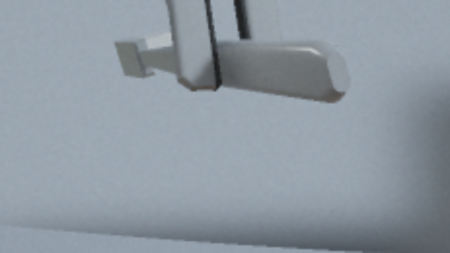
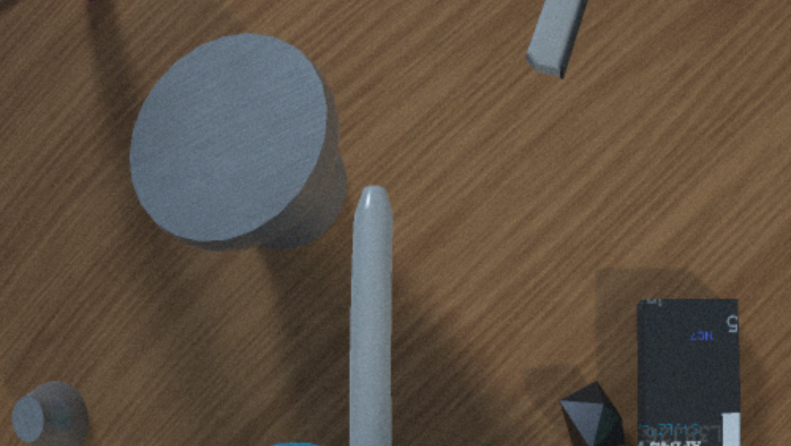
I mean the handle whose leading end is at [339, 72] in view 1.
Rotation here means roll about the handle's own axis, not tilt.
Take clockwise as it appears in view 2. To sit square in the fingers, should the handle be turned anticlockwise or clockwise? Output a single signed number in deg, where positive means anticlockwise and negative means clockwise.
17
